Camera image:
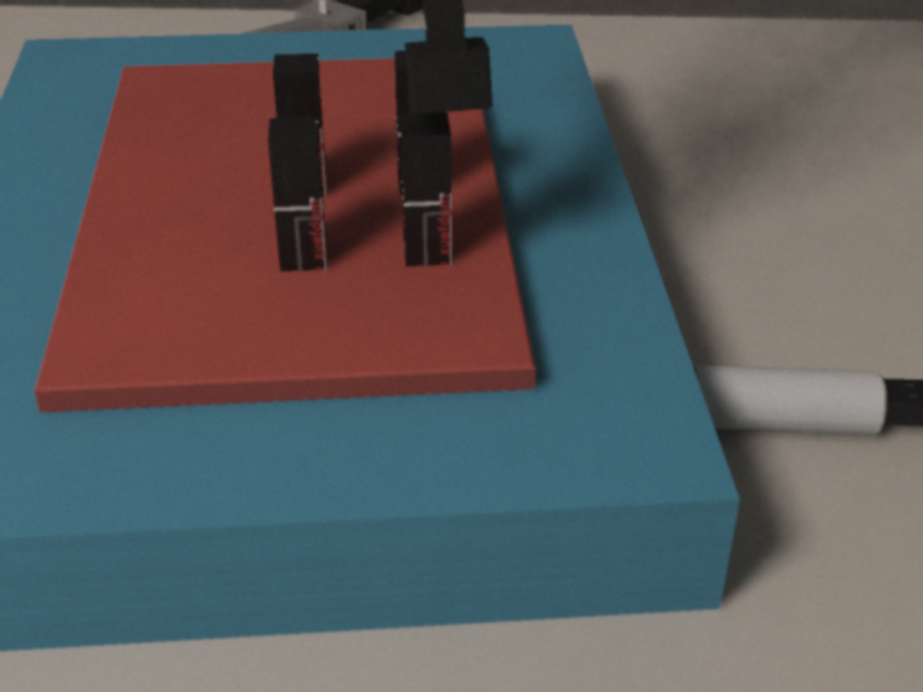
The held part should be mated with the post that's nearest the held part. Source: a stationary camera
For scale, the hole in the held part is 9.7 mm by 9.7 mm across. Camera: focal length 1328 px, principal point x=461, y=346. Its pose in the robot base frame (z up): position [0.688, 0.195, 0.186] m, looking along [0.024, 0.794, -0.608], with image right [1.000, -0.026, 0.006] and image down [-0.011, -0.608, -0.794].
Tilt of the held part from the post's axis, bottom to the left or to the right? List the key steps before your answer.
Bottom at x=450, y=103
10 mm back along its center line: x=446, y=51
If it were straight, that would be at x=450, y=55
The difference has a component of 3.7 px to the left
At about 5.31 px/mm, that's 3.7 / 5.31 = 0.7 mm
Its upper end leans asin(0.7 / 10) = 4° that way, so its bottom points to the right
So: right

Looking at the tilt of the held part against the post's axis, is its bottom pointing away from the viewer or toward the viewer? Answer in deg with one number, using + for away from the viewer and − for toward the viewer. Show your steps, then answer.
Bottom at x=450, y=103
10 mm back along its center line: x=446, y=51
If it were straight, that would be at x=450, y=55
The difference has a component of 6.2 px away from the viewer
At about 2.3 px/mm, that's 6.2 / 2.3 = 2.7 mm
Its upper end leans asin(2.7 / 10) = 16° that way, so its bottom points toward the viewer
So: -16

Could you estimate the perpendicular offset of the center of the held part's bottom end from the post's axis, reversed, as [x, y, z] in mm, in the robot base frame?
[-4.8, 0.1, 0.0]

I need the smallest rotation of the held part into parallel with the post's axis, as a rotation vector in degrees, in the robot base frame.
[16, 4, 0]

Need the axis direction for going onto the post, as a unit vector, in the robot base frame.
[0.00, 0.00, -1.00]

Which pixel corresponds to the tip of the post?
x=425, y=124

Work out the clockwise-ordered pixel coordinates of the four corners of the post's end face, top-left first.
x=400, y=113, x=447, y=112, x=451, y=135, x=402, y=136

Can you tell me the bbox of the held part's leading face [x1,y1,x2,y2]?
[409, 93, 493, 115]

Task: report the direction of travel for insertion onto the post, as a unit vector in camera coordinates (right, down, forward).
[-0.01, 0.79, 0.61]

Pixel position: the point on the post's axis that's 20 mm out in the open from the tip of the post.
x=424, y=27

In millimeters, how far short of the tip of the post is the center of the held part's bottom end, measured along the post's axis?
4.4 mm

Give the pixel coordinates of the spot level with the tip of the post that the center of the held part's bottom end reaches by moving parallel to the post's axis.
x=450, y=124

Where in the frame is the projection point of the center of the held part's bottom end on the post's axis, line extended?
x=425, y=103
